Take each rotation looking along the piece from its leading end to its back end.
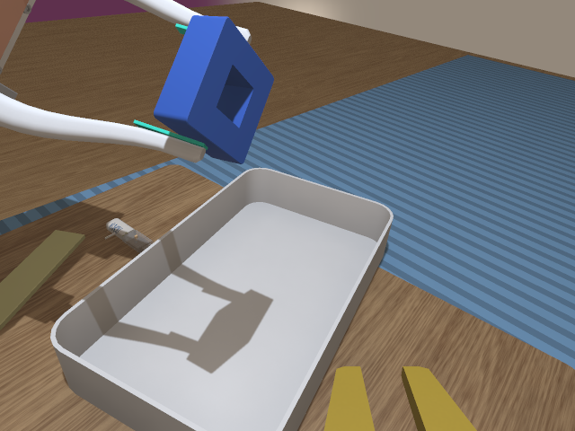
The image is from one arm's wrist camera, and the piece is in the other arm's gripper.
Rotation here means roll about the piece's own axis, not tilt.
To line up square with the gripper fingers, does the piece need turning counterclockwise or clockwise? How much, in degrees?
0.0 degrees
